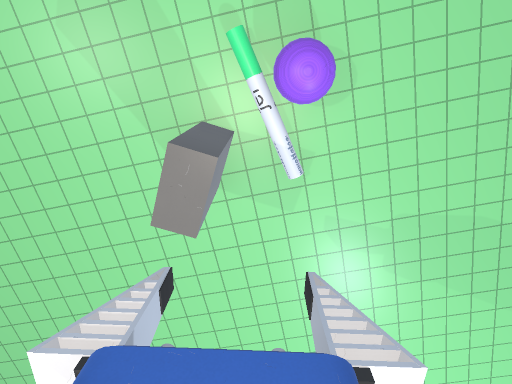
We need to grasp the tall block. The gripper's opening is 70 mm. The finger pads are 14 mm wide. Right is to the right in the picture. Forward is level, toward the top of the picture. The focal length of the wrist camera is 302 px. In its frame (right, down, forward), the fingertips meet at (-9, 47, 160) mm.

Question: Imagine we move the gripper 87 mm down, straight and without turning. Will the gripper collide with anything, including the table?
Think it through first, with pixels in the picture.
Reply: Path of the gripper's tip: (238, 280) to (247, 213)
Height above the table: 159 mm to 72 mm
After 50 mm, a finger hits the tall block at (193, 237).
Answer: Yes

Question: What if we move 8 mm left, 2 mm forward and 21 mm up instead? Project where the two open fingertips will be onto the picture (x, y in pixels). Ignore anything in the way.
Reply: (141, 301) and (292, 307)

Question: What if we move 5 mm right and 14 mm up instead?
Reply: (176, 295) and (320, 301)

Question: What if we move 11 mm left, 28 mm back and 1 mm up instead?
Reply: (158, 320) and (283, 324)

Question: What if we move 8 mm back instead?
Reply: (174, 290) and (304, 294)

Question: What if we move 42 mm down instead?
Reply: (191, 239) and (296, 243)

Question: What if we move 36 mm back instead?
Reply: (179, 331) and (301, 336)

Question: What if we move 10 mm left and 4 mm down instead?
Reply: (157, 272) and (286, 277)

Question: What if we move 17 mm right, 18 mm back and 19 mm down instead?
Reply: (212, 284) and (327, 289)
